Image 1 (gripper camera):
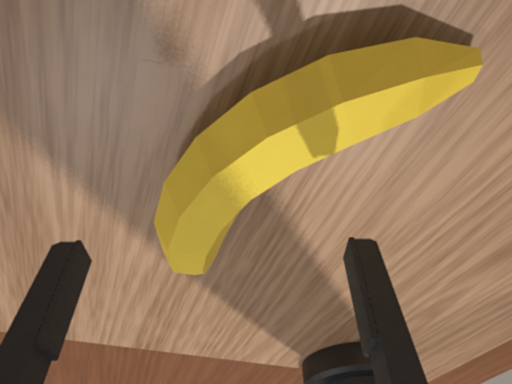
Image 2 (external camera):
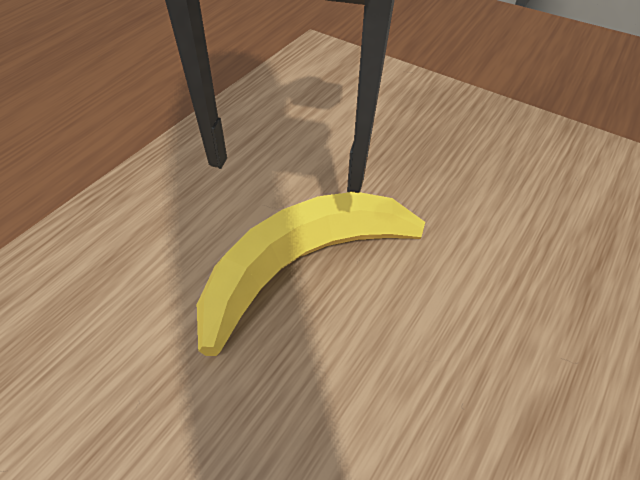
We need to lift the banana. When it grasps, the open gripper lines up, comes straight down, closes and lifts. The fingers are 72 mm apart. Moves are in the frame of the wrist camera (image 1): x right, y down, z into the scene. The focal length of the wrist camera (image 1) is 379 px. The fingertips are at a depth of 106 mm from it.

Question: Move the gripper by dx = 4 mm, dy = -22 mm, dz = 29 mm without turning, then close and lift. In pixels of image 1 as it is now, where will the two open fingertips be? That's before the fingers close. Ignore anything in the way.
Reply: [134, 175] and [336, 173]

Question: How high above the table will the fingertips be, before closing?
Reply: 22 mm

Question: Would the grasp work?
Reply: No.
